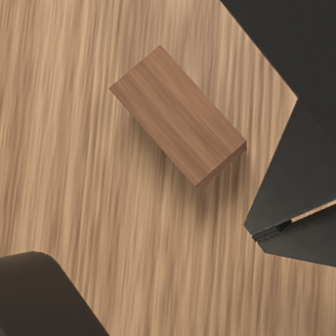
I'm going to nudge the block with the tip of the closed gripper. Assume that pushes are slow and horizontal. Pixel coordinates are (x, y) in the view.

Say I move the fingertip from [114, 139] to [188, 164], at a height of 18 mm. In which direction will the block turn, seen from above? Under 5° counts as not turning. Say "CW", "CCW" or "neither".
CCW

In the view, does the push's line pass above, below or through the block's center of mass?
Below it

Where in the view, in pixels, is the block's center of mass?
[183, 121]

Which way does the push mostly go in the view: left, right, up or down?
right
